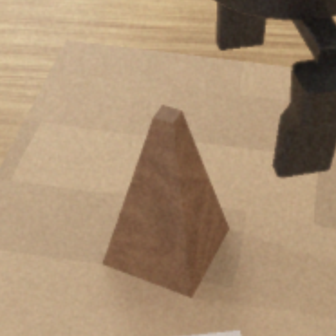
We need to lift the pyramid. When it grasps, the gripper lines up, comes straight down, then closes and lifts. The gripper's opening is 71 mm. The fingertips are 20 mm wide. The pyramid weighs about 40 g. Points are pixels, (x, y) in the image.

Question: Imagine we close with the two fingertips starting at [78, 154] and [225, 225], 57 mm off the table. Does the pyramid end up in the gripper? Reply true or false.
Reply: false
